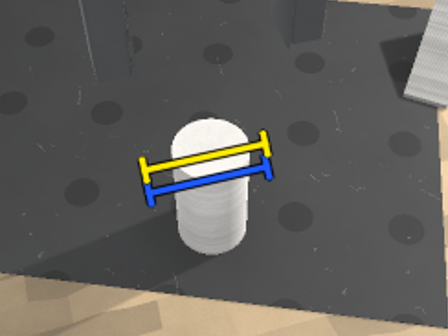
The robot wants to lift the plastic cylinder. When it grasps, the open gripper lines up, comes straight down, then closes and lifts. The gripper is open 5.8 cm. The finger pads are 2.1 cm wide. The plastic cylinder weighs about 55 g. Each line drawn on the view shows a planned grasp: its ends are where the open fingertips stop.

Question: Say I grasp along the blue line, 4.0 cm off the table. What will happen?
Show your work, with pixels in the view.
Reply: Open fingertips: (149, 193) and (267, 166)
Way in: clear.
The fingers overlap it by 2.3 cm from their tips.
Width at the pads: 3.4 cm
Once gripped, the pads press on it head-on.
Weight: about 55 g
Center of mass: (211, 189), 0.0 cm horizontally from the middle of where it's gripped
The pads can hold that.
Answer: It's held firmly, and lifts cleanly.
